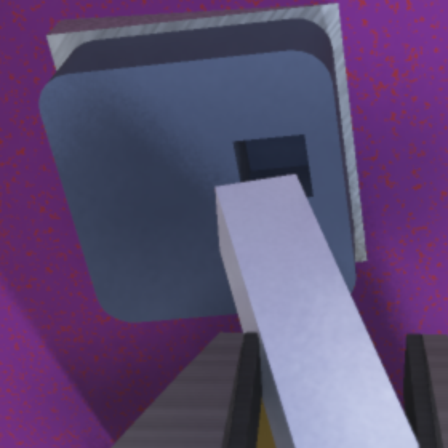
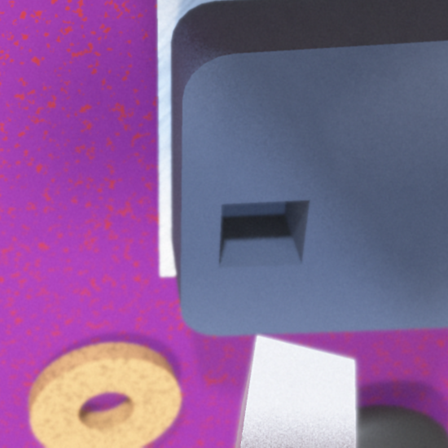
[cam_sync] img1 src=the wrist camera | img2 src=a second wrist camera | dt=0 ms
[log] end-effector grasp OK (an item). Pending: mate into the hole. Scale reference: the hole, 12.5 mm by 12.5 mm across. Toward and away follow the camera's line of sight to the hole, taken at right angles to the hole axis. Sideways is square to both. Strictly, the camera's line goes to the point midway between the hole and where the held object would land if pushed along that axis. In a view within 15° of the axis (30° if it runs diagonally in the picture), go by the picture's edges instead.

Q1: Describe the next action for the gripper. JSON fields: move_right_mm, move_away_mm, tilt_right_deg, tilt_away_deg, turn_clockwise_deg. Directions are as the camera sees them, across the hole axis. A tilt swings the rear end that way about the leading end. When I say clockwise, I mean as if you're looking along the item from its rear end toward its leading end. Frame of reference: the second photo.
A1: {"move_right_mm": 1.2, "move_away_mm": -5.0, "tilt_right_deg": 13, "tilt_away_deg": 13, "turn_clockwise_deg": -7}

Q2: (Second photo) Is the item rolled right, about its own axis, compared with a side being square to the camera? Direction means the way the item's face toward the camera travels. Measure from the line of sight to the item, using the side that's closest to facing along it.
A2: Yes
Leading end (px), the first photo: [257, 212]
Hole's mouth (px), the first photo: [273, 169]
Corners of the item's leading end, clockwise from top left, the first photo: [215, 186], [295, 174], [296, 236], [219, 250]
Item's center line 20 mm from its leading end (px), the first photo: [290, 305]
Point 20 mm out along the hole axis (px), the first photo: [265, 231]
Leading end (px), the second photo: [295, 382]
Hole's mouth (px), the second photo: [262, 235]
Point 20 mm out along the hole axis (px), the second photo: [293, 338]
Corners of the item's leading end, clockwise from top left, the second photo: [256, 335], [354, 359], [333, 428], [241, 403]
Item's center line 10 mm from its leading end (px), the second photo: [291, 441]
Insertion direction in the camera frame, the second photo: [0.03, -0.56, 0.83]
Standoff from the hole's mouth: 22.7 mm
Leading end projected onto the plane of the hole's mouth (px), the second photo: [261, 260]
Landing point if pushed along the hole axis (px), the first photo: [268, 143]

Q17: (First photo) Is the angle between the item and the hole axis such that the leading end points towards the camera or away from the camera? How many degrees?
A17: 4° towards

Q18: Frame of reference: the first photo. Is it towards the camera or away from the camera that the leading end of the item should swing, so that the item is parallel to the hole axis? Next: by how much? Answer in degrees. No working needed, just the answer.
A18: 4° away
